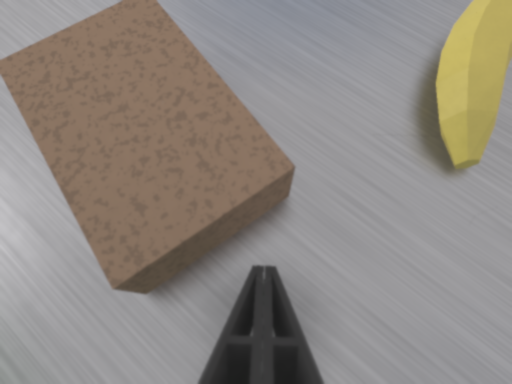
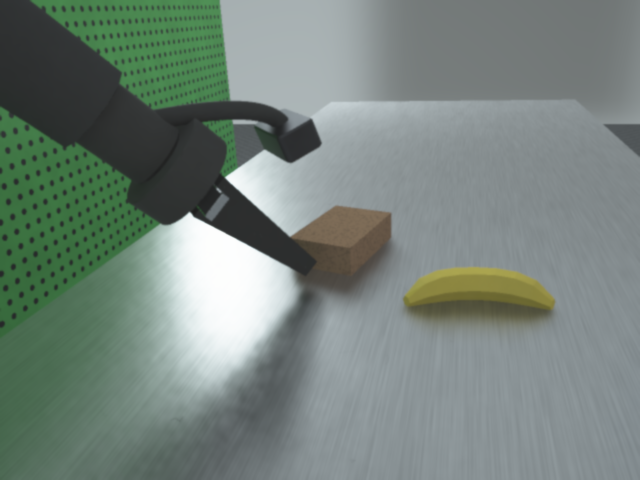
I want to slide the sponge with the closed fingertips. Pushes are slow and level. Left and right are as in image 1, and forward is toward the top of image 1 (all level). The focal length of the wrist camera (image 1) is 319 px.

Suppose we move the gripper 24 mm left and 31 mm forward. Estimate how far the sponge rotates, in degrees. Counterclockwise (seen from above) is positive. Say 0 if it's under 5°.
0

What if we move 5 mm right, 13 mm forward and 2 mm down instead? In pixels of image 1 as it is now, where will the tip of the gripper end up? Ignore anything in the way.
[278, 248]

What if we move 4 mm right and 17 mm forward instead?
[274, 232]

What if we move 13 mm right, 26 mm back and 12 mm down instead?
[306, 374]
